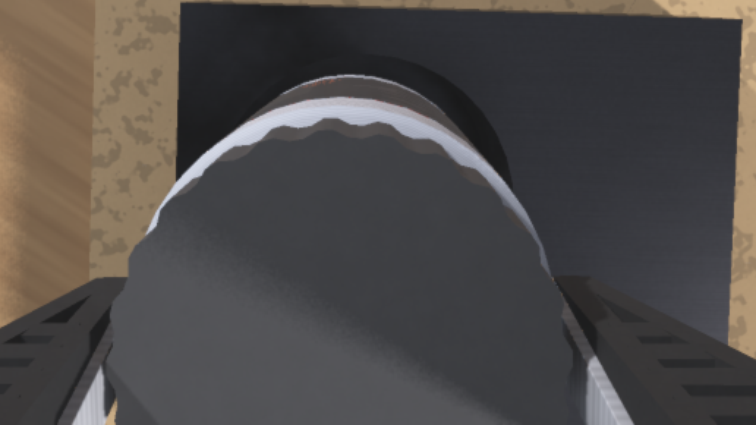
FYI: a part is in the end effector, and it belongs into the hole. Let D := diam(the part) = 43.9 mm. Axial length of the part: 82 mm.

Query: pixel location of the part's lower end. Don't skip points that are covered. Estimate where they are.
x=351, y=204
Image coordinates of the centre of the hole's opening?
x=363, y=204
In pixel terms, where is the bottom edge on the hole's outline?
x=363, y=352
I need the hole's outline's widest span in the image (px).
300 px
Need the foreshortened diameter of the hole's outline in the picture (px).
296 px
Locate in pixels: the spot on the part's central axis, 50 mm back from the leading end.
x=344, y=277
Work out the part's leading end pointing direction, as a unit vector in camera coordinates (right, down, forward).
[0.07, 0.00, 1.00]
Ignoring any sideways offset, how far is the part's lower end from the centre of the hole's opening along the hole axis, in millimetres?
Can't tell exactly when looking along the axis: probably 0 to 10 mm. A look from the side would settle it.
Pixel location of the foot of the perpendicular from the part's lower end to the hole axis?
x=364, y=208
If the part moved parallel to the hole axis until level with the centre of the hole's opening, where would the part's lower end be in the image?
x=350, y=201
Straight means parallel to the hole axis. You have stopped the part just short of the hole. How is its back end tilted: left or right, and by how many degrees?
Left, 4°
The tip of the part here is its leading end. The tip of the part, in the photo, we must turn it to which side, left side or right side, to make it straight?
left
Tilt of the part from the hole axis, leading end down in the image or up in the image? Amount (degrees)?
Down, 2°
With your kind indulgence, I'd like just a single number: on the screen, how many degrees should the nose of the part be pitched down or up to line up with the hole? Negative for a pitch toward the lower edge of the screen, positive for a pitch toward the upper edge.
+2°
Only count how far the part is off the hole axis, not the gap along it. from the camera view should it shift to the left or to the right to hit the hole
to the right
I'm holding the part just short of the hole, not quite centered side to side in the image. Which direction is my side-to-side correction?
Rightward.
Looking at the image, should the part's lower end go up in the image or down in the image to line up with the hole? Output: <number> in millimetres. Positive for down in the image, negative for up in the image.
0.5
